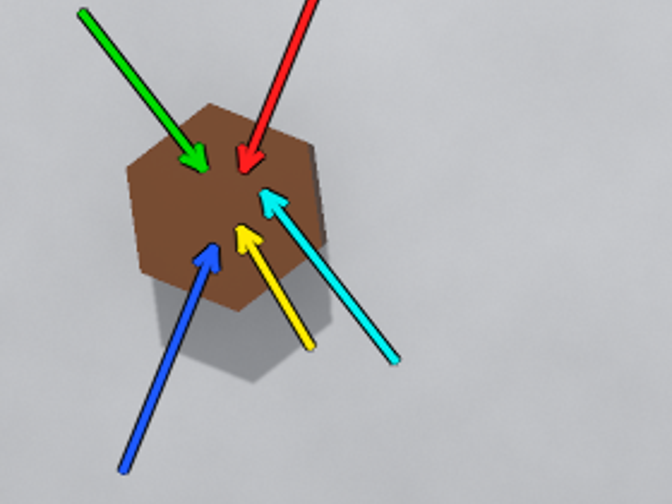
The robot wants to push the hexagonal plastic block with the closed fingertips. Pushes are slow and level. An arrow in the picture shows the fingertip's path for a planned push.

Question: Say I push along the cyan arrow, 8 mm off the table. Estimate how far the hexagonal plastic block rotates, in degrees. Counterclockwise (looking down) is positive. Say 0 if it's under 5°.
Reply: 36
